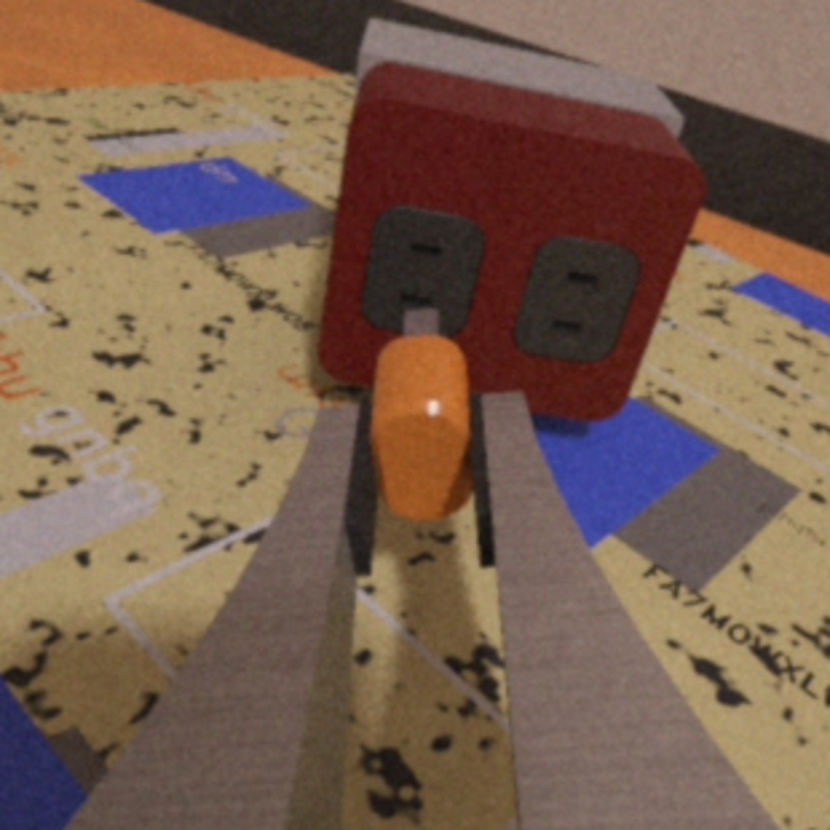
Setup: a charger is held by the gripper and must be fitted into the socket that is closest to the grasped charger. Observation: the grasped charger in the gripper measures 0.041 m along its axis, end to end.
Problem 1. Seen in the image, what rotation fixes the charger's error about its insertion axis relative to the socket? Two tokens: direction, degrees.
clockwise 16
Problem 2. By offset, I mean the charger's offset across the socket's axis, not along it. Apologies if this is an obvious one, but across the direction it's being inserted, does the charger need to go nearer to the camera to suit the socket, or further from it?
nearer
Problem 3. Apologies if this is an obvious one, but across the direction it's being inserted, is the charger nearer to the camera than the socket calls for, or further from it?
further
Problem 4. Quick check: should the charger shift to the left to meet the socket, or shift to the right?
It should shift to the left.
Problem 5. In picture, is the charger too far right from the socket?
Yes
